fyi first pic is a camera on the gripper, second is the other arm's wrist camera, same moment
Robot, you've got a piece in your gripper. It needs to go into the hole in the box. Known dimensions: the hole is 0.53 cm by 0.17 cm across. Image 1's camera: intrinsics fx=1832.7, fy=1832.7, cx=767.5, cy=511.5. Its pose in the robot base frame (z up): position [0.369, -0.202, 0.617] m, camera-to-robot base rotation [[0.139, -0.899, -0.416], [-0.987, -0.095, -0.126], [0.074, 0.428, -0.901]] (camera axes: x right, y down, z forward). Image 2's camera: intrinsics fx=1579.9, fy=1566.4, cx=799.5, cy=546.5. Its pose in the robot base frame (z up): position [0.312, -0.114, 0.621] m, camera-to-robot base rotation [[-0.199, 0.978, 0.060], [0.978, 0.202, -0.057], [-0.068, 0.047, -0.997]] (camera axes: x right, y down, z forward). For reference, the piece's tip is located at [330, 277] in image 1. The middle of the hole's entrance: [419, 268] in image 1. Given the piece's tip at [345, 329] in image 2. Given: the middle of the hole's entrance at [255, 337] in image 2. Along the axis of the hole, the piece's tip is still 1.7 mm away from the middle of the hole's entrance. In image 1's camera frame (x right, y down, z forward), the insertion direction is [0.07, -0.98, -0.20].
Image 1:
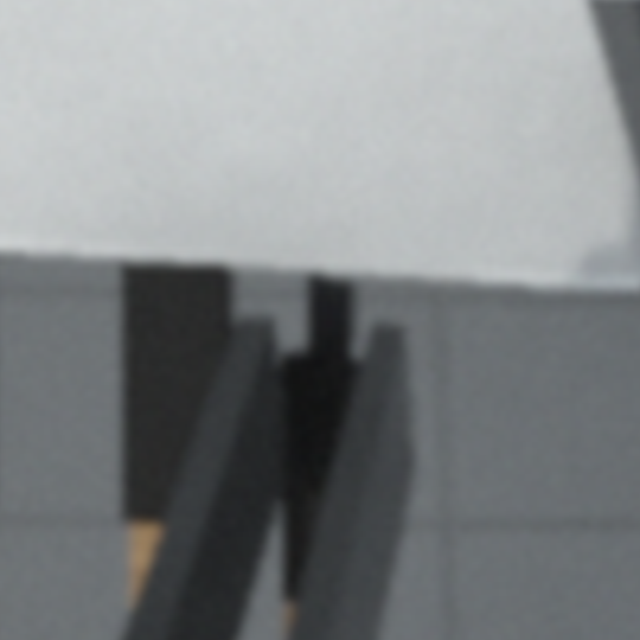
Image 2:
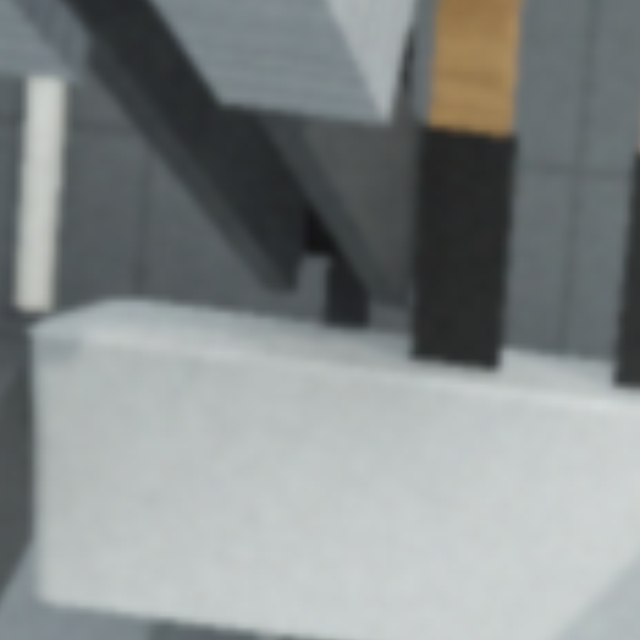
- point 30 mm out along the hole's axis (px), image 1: [411, 570]
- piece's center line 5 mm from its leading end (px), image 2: [348, 286]
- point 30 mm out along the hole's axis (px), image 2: [262, 66]
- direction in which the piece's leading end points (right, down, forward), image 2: [-0.13, 0.97, 0.21]
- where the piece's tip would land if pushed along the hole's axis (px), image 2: [345, 343]
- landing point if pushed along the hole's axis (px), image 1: [330, 260]
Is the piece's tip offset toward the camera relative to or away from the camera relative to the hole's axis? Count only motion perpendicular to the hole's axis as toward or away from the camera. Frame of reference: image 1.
away
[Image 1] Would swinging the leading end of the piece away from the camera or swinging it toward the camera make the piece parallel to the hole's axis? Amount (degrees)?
away, 4°
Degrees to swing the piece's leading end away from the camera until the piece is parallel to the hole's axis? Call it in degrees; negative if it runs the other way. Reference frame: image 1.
4
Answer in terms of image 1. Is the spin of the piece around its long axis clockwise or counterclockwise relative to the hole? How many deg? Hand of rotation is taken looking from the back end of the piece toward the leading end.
Can't tell exactly from this view: probably between 2° clockwise and 53° counterclockwise. I'd look again from closer, or from another side.
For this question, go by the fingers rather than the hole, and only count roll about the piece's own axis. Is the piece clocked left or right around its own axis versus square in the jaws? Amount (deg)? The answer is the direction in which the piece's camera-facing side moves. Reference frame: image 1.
Can't tell exactly from this view: somewhere between 55° left and 1° left. A closer look or another angle would help.
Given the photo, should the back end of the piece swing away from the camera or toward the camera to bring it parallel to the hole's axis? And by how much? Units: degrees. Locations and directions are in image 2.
Can't tell exactly from this view: somewhere between 8° toward and 22° away. A closer look or another angle would help.
